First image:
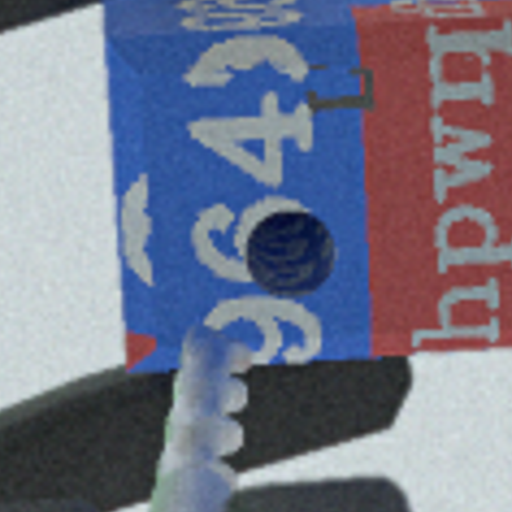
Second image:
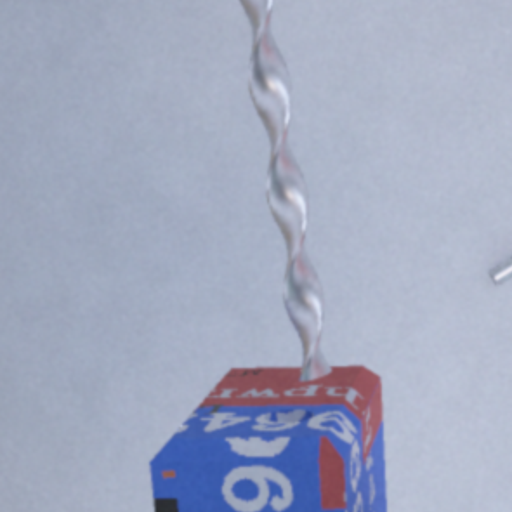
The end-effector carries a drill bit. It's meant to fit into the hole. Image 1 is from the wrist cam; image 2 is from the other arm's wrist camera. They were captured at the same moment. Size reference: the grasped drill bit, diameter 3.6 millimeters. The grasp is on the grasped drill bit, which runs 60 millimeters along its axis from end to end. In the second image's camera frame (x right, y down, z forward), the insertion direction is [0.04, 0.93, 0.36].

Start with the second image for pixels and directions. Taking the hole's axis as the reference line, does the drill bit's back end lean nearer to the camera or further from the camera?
nearer

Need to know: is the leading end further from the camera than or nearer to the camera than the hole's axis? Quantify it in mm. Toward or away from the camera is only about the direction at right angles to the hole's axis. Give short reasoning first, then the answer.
The second image: leading end at [315, 375], hole at [289, 416]
The first image: leading end at [217, 348], hole at [290, 254]
Let g be the gap along the axis, d the offset away from the second image's camera, and s the offset to the right in the second image
s ≈ 2.7 mm
In the second image it looks 3.5 mm out along the axis: 0.97 g + 0.26 d = 3.5
In the first image it looks -4.6 mm across the axis (right is positive): 1.0 d + 0.01 s = -4.6
Solving: g = 4.8 mm, d = -4.6 mm
=> nearer, 4.6 mm

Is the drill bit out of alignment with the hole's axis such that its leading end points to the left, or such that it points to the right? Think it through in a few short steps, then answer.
Leading end at [315, 375]
30 mm back along its center line: [260, 22]
If it were straight, that would be at [294, 19]
The difference has a component of 33.7 px to the left
At about 12.21 px/mm, that's 33.7 / 12.21 = 2.8 mm
Its back end leans asin(2.8 / 30) = 5° that way, so its leading end points to the right
=> right
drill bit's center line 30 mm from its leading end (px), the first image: [196, 487]
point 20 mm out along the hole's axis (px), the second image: [274, 198]
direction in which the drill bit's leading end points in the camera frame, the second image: [0.13, 0.91, 0.40]
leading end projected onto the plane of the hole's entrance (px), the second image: [318, 427]
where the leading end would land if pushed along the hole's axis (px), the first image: [214, 323]
